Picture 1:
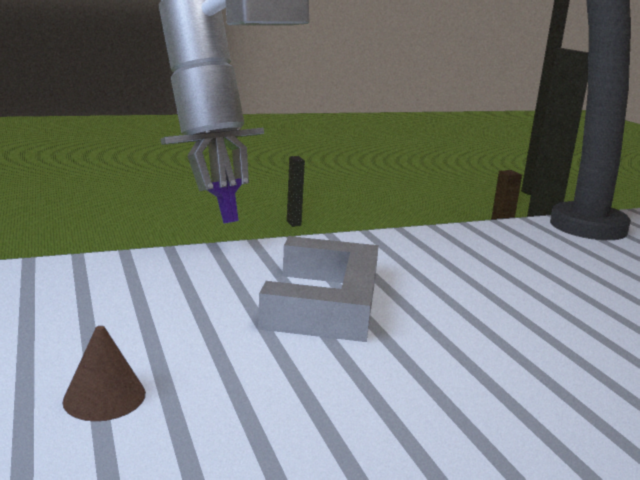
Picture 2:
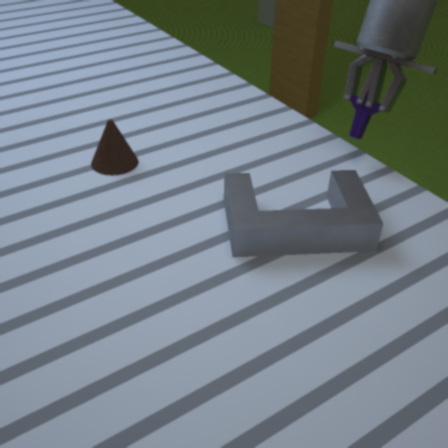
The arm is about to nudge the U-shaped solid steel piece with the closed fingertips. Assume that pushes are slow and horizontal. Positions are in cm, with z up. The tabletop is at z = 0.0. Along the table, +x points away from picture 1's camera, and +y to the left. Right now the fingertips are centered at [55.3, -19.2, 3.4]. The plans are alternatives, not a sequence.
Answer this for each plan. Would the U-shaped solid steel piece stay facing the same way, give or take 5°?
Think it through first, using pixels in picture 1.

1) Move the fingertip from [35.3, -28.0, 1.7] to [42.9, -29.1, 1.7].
Center of mass: [334, 284]
Path: [319, 342] to [331, 297]
The line of the push goes through the center of mass.
That leaves almost no lever to turn it.
Answer: Yes

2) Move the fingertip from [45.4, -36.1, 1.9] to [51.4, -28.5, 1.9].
Center of mass: [334, 284]
Path: [411, 287] to [323, 256]
Looking along the push, its line passes 3.9 cm right of the center of mass.
Pushing on the right turns it counterclockwise.
Answer: No

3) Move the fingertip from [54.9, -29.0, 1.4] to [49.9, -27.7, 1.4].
Center of mass: [334, 284]
Path: [328, 247] to [315, 266]
Looking along the push, its line passes 2.7 cm right of the center of mass.
Pushing on the right turns it counterclockwise.
Answer: No
